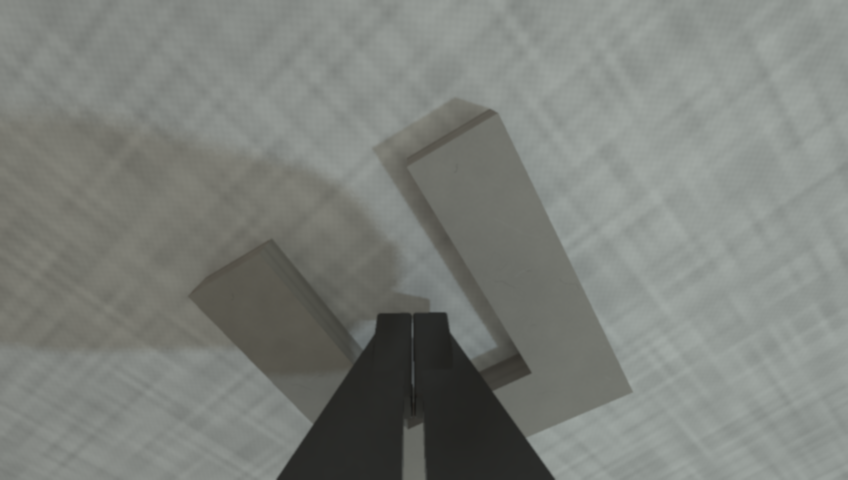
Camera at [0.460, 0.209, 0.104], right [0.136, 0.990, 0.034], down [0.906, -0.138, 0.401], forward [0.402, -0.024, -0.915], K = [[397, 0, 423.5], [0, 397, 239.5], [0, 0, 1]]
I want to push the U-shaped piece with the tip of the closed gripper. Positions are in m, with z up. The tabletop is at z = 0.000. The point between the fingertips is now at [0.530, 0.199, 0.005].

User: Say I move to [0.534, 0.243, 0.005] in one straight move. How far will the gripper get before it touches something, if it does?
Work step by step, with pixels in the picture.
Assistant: Path of the gripper's tip: [412, 322] to [560, 313]
Height above the table: 0.005 m to 0.005 m
After 0.015 m, a finger hits the U-shaped piece at [501, 319].
Answer: About 0.015 m
